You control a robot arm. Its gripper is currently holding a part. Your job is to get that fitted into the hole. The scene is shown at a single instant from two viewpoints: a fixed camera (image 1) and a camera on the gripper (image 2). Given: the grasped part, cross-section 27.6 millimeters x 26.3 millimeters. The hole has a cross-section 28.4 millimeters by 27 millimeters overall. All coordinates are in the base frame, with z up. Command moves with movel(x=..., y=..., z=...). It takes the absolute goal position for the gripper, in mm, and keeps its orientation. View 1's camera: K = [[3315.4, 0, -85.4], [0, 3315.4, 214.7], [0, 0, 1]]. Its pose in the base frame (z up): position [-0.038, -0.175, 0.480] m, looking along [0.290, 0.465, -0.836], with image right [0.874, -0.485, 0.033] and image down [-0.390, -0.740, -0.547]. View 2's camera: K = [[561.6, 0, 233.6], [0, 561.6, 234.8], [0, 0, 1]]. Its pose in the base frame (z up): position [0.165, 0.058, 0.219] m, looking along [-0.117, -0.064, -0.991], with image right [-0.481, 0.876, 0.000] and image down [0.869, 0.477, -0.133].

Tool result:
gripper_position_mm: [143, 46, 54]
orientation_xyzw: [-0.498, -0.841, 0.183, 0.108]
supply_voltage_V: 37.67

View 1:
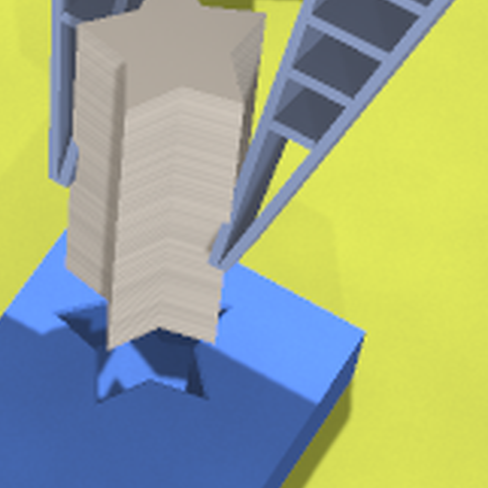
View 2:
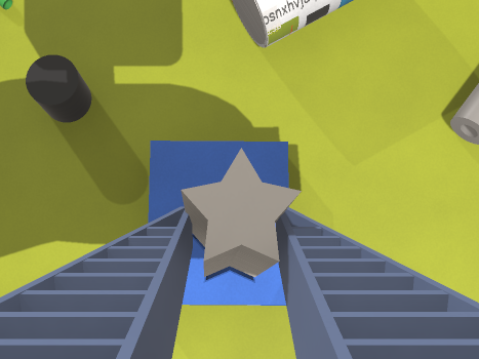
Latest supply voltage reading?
37.67 V
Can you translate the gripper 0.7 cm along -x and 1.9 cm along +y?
movel(x=136, y=65, z=54)
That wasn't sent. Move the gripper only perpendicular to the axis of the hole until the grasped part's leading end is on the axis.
movel(x=143, y=46, z=54)
